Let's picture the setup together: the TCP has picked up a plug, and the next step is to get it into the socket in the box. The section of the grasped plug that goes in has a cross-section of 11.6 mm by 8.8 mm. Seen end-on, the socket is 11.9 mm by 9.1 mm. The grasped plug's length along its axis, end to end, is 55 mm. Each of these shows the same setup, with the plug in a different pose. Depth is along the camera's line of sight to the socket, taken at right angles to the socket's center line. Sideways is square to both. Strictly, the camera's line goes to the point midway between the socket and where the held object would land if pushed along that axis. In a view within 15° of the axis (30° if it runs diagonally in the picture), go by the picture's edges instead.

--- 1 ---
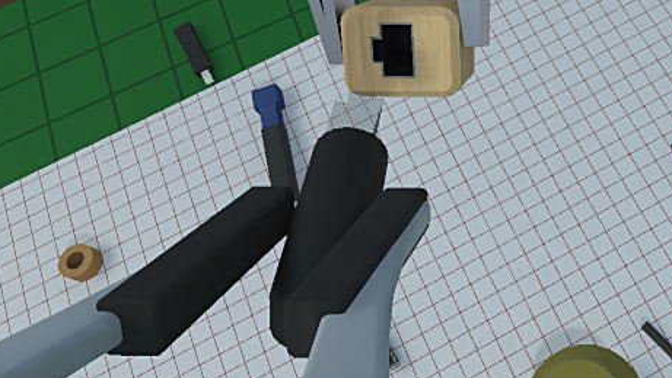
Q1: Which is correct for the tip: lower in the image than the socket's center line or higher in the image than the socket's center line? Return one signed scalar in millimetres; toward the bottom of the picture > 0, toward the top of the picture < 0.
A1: +9.0

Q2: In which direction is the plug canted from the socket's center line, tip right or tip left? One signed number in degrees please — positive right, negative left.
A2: -9

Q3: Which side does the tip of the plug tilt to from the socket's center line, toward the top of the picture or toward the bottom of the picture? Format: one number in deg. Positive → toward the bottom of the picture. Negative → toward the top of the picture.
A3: -19

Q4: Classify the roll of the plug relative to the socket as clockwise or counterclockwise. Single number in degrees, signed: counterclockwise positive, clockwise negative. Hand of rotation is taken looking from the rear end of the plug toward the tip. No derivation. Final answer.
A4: -22
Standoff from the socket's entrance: 27.1 mm

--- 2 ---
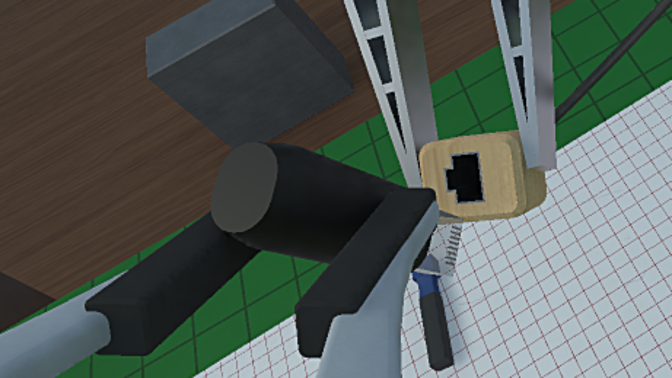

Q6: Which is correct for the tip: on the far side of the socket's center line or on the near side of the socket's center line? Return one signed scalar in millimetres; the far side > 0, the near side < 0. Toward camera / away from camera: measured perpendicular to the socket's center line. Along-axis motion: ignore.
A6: -7.9

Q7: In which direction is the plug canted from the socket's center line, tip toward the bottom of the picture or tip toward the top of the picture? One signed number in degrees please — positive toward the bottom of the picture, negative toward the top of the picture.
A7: +22

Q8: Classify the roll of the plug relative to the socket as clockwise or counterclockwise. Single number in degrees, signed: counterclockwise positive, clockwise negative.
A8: -9
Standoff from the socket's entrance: 40.1 mm

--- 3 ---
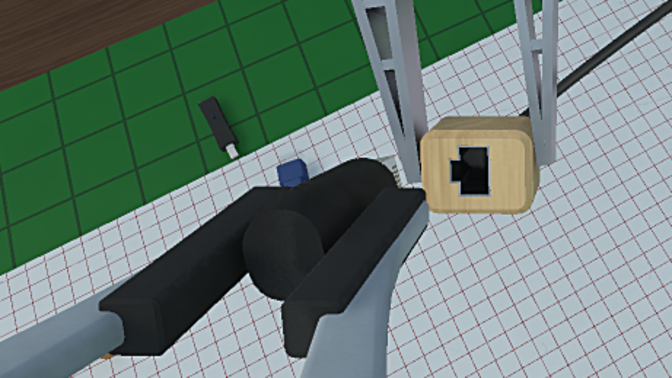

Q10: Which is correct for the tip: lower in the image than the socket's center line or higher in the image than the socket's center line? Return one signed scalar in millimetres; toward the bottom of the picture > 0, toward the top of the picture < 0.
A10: -5.3

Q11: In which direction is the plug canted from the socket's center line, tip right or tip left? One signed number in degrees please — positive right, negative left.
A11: -2

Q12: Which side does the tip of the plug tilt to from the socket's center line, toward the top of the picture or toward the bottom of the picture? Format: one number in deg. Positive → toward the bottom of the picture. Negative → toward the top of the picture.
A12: +6

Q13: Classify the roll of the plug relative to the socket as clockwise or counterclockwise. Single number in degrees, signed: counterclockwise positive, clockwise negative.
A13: +13
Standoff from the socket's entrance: 30.2 mm

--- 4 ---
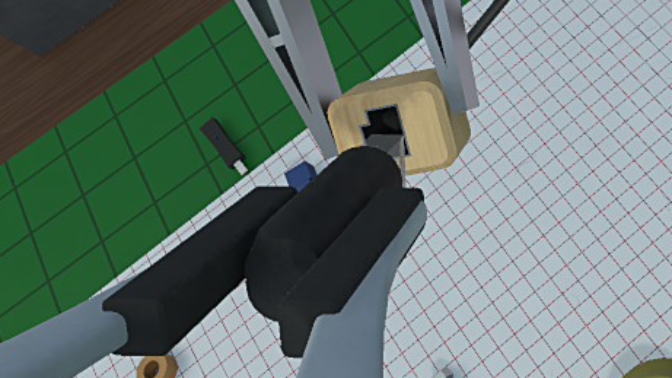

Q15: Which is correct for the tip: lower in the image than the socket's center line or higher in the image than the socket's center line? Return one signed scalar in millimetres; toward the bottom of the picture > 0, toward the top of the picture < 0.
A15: -0.1

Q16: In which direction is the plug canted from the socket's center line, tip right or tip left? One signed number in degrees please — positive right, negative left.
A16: -1

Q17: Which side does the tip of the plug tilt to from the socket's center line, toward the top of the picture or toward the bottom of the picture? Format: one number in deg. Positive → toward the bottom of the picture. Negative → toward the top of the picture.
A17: 0

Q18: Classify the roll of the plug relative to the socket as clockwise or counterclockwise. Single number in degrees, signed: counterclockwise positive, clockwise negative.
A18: -13
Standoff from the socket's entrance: 21.1 mm

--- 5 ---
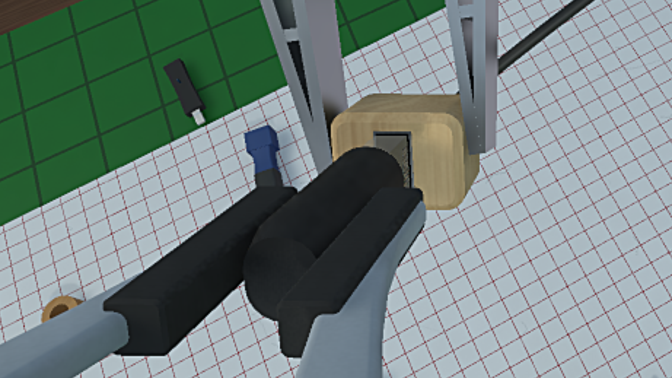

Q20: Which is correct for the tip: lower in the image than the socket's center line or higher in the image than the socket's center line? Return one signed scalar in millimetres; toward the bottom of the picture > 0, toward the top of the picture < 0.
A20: 0.0

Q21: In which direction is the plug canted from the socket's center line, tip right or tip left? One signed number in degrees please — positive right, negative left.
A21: 0

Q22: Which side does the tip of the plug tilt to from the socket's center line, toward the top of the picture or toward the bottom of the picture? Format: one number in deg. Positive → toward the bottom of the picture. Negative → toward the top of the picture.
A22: 0

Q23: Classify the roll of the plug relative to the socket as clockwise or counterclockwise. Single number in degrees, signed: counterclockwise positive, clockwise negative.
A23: 0
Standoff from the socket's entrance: 0.9 mm

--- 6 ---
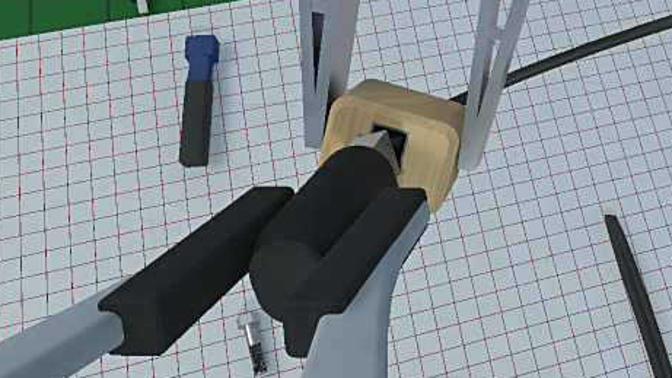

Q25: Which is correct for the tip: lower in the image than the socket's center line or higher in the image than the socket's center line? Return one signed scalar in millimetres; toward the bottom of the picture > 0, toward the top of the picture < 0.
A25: 0.0

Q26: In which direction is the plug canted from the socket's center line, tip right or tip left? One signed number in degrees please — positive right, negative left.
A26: -2

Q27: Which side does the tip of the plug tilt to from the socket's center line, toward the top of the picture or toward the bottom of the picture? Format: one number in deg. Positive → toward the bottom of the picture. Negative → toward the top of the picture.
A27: -1

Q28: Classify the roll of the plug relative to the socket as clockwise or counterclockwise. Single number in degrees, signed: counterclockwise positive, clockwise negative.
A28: +31
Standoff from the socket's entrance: 2.9 mm

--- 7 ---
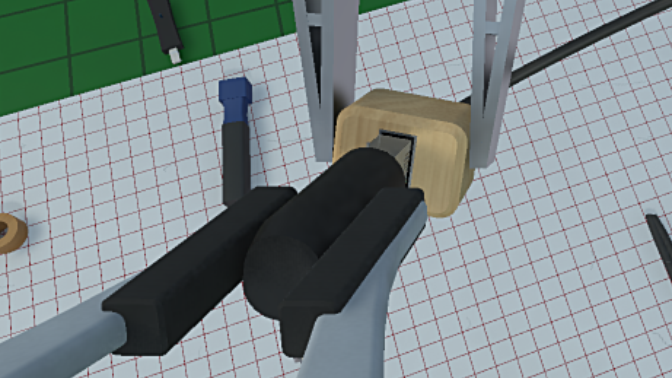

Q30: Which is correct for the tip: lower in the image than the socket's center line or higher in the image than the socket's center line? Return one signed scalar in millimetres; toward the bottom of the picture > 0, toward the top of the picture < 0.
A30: 0.0

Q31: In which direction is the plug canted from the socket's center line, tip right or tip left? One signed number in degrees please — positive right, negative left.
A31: 0

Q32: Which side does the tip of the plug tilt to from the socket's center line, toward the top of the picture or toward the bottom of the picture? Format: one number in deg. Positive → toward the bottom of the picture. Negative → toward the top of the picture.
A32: 0

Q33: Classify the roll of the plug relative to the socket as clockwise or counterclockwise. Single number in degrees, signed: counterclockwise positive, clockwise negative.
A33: 0
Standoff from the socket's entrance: 1.5 mm

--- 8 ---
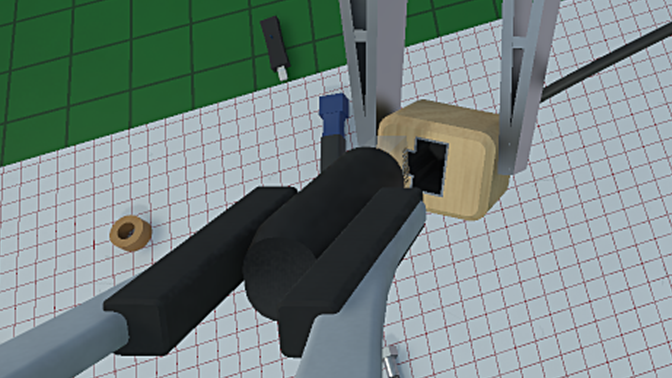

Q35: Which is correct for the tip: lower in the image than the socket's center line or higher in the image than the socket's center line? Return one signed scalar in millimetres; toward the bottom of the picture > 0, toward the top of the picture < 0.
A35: -5.1

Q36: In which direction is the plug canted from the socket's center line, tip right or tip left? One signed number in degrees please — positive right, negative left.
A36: -7

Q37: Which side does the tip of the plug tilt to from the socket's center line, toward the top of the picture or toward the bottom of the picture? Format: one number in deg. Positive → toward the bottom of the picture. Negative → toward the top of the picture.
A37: -2

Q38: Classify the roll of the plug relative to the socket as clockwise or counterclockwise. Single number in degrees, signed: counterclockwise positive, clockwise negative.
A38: +9
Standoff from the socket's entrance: 14.4 mm
